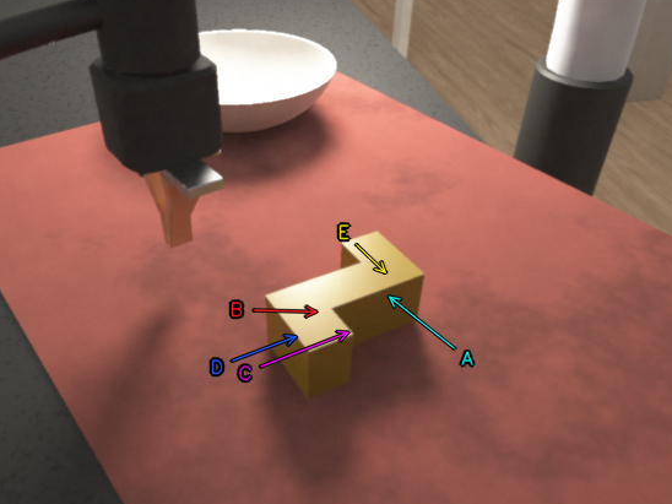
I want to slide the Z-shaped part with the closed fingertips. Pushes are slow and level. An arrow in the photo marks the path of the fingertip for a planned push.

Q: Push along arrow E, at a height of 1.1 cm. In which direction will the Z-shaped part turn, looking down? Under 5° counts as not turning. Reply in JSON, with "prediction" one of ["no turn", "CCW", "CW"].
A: {"prediction": "CW"}
